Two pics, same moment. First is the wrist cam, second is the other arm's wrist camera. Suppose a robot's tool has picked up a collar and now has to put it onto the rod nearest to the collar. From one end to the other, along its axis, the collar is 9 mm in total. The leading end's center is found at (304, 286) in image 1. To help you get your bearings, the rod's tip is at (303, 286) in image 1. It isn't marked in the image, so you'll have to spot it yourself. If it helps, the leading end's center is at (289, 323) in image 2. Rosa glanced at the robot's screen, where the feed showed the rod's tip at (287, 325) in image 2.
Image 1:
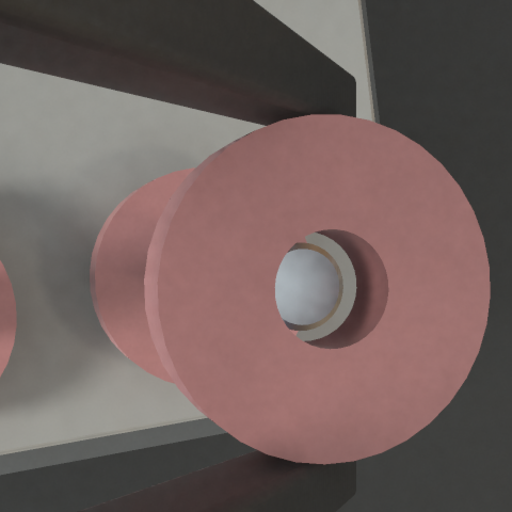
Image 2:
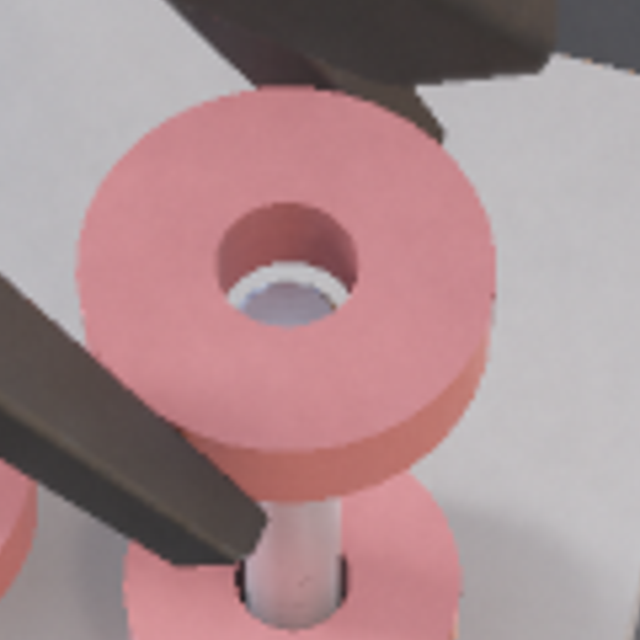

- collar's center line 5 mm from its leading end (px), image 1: (319, 287)
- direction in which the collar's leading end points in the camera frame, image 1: [-0.31, 0.00, 0.95]
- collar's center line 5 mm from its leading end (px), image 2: (288, 292)
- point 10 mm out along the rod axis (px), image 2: (286, 262)
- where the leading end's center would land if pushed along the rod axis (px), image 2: (289, 324)
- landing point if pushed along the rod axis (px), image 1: (304, 286)
